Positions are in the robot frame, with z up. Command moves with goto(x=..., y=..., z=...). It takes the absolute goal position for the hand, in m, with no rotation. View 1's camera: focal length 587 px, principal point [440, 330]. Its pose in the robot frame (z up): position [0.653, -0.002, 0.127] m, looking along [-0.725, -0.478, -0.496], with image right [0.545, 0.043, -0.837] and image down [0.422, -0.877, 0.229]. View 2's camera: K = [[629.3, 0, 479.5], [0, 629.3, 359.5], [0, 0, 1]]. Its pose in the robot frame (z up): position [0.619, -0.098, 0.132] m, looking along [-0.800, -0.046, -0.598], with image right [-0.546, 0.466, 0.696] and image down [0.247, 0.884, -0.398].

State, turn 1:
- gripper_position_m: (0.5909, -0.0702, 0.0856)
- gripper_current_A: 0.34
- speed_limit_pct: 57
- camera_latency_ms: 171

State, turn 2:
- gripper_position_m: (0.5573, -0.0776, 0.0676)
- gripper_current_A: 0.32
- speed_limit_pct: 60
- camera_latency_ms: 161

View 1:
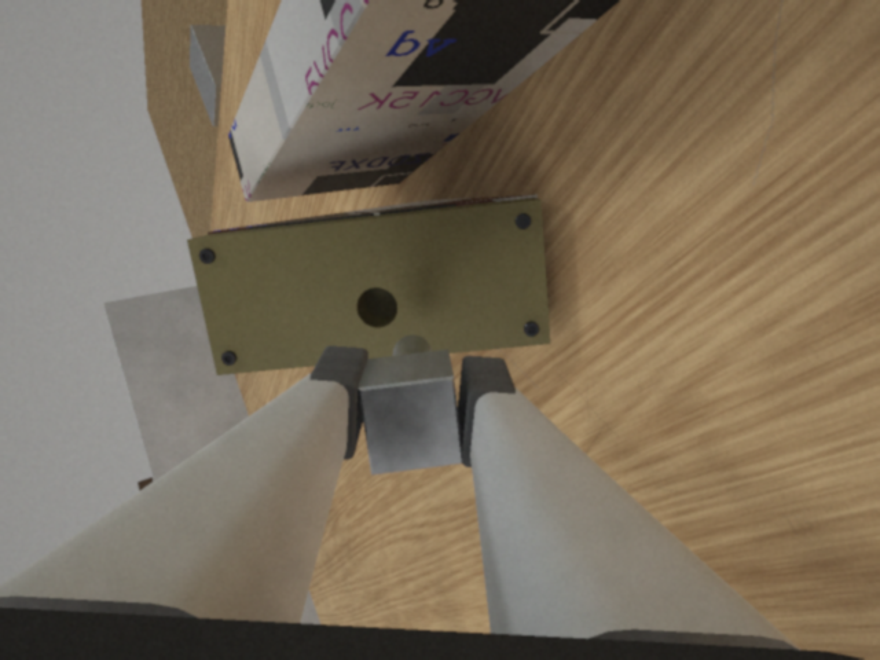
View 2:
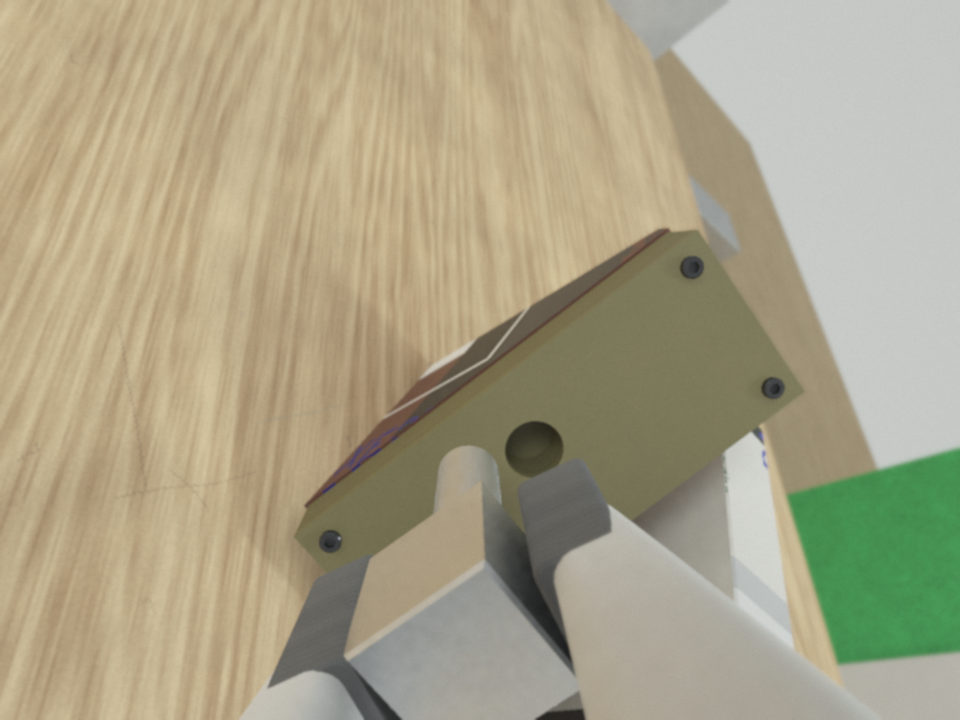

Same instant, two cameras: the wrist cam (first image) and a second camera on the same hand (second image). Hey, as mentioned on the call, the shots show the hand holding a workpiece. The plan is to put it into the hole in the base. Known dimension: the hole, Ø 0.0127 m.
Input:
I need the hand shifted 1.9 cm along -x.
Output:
goto(x=0.5383, y=-0.0776, z=0.0676)
